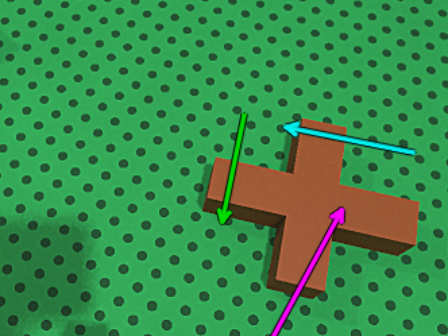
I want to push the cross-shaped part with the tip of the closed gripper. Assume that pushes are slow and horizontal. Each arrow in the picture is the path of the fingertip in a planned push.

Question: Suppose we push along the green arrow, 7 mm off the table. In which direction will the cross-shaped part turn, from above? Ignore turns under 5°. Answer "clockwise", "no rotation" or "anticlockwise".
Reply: anticlockwise
